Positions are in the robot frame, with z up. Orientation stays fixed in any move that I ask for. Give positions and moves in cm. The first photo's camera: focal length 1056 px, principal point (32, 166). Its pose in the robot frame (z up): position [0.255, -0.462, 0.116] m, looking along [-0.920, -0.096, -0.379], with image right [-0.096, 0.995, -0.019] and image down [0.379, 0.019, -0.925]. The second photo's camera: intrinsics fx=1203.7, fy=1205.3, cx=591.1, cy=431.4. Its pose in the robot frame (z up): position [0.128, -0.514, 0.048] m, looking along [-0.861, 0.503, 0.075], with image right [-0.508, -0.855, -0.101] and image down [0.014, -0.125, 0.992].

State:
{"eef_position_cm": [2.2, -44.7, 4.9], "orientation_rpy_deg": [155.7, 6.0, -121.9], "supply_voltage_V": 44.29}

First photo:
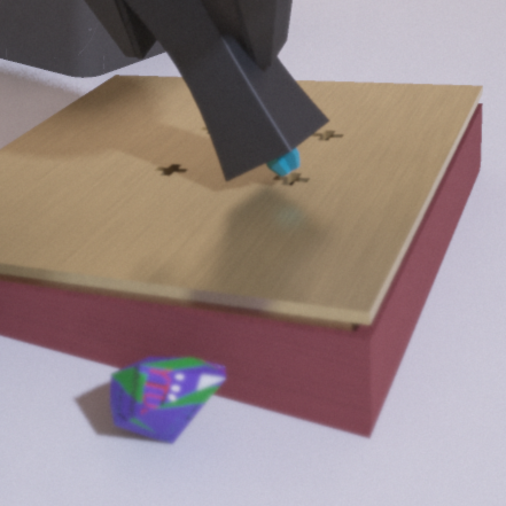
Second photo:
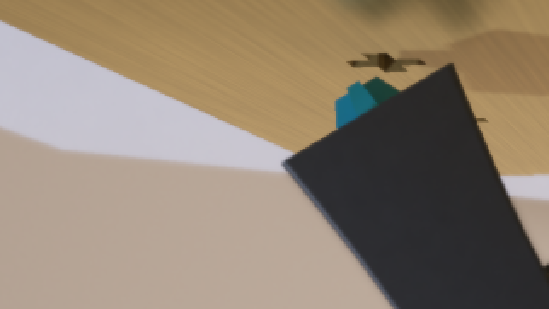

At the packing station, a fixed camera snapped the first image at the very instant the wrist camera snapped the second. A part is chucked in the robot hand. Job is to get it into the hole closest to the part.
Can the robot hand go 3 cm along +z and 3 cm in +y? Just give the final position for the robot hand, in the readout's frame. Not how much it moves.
[2.2, -41.7, 7.9]
